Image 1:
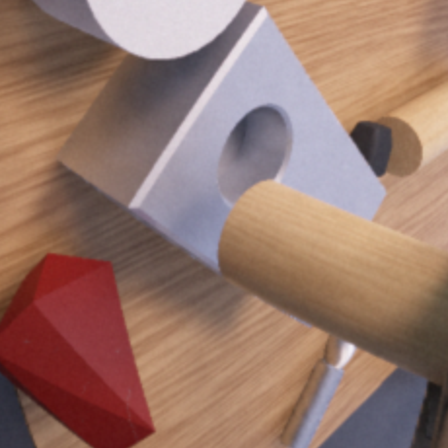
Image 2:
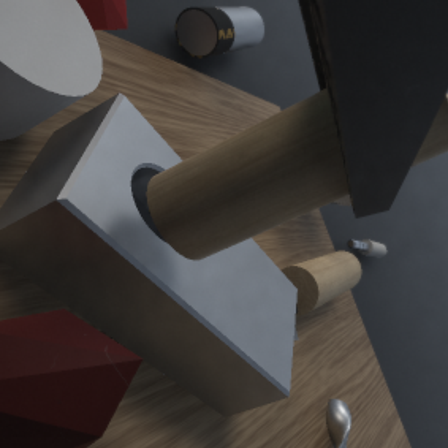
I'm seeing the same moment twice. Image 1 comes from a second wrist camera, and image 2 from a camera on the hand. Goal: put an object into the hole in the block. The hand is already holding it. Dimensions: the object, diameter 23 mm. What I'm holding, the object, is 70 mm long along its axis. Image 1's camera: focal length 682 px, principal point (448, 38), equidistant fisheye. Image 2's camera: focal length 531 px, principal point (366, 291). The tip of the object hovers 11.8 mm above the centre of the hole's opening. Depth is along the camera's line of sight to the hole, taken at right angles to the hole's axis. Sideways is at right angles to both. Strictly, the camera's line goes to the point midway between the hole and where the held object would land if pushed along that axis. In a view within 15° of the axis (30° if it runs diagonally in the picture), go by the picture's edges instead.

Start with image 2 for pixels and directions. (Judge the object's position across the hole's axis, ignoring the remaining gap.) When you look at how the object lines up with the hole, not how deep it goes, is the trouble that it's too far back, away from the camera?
No

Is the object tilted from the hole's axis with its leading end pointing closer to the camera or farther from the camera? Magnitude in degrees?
1.7° closer

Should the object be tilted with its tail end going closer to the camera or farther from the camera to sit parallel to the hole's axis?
closer

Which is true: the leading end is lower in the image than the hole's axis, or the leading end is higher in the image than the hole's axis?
lower

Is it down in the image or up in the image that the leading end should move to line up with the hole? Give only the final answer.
up

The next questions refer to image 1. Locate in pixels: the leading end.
(255, 233)

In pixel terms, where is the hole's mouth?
(257, 157)

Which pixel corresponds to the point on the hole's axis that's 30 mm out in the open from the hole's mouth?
(369, 207)

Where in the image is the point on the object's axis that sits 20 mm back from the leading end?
(336, 271)

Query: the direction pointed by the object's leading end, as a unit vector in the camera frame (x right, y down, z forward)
[-0.89, -0.24, 0.38]

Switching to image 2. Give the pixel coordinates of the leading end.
(181, 217)

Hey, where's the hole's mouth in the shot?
(166, 205)

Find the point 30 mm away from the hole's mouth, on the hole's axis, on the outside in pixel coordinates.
(255, 161)

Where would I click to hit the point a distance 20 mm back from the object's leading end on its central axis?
(248, 185)

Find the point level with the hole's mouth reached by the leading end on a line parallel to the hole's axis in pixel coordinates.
(145, 234)

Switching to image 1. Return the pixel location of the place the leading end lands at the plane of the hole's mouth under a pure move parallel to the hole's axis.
(214, 211)
